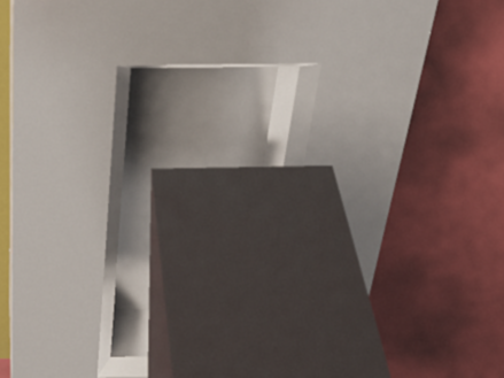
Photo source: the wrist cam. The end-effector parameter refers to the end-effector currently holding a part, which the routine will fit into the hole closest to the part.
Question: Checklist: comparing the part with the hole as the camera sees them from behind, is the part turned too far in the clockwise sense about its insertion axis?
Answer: No
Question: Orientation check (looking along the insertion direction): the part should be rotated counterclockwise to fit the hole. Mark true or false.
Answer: False
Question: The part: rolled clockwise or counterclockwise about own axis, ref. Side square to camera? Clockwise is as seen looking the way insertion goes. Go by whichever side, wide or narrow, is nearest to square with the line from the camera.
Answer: clockwise
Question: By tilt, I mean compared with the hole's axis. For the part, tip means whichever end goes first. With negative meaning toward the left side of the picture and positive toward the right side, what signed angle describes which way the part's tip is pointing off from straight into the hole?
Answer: +2°
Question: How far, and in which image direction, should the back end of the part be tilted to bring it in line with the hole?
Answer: 2° to the right
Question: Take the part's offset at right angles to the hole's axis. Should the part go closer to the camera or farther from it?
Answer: Farther
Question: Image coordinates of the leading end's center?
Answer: x=229, y=326
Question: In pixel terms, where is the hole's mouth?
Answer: x=198, y=235
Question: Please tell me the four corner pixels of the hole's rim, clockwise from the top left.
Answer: x=132, y=78, x=303, y=76, x=254, y=366, x=111, y=368
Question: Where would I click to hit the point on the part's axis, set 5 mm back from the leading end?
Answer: x=237, y=376
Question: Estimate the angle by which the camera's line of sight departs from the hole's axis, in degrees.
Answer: 47°
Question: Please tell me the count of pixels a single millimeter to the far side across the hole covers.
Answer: 7.5
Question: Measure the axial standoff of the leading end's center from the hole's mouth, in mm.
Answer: 11.7 mm
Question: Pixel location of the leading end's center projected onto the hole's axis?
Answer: x=218, y=337
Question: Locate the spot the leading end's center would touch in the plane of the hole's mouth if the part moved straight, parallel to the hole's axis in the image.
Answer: x=208, y=224
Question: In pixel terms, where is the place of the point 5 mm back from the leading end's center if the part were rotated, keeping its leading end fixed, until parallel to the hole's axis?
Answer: x=239, y=376
